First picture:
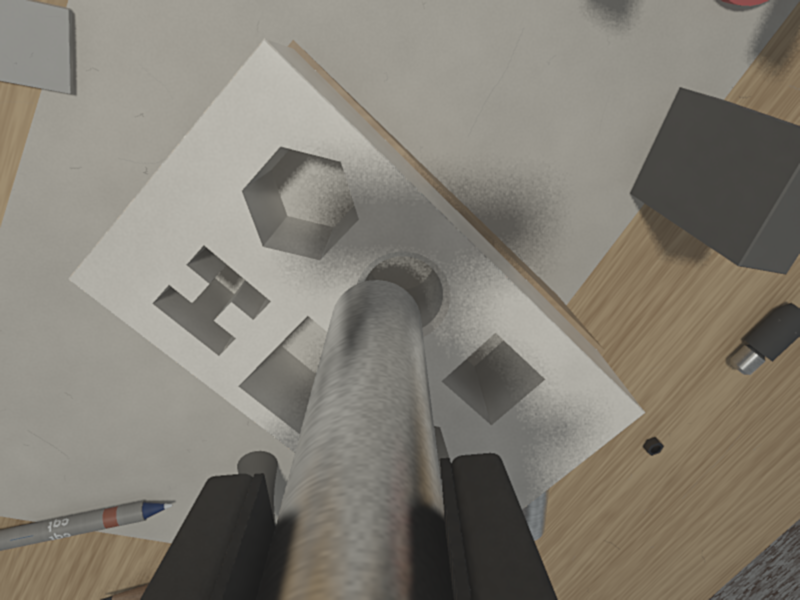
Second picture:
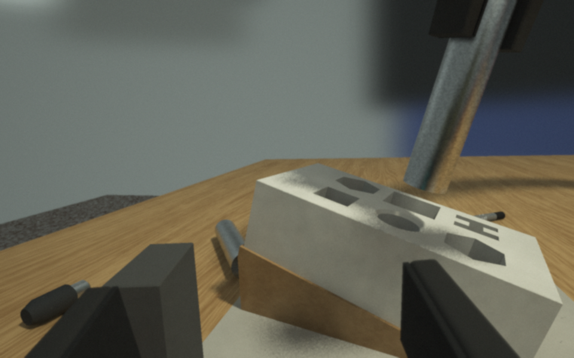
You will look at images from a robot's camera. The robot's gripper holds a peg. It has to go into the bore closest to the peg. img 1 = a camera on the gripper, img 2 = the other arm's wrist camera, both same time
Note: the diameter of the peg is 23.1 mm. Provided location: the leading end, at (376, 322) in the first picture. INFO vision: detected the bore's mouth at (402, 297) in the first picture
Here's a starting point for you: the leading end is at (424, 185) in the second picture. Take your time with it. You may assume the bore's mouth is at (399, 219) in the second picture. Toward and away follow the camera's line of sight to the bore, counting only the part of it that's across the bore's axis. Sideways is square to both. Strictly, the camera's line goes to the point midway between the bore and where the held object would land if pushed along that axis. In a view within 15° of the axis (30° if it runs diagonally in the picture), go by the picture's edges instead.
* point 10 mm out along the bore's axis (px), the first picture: (403, 310)
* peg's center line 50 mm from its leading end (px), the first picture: (368, 431)
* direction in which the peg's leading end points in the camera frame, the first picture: [-0.01, -0.35, 0.94]
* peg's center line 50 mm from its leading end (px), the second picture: (456, 94)
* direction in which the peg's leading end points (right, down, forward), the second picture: [-0.20, 0.93, 0.30]
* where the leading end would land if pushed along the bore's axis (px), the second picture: (411, 221)
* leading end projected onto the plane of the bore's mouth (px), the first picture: (378, 293)
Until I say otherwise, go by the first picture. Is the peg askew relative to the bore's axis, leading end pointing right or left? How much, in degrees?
0 degrees
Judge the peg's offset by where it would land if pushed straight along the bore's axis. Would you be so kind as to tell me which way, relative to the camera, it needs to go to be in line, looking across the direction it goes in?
Away from the camera
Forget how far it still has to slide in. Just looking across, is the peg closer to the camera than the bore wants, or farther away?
closer
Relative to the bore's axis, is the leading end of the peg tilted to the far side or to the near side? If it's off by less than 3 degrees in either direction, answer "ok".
ok
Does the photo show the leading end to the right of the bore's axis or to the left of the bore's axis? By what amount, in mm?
left, 7.1 mm
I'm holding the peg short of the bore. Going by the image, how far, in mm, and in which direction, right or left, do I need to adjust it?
7.1 mm, right
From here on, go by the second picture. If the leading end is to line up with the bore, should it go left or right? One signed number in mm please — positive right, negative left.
-6.5
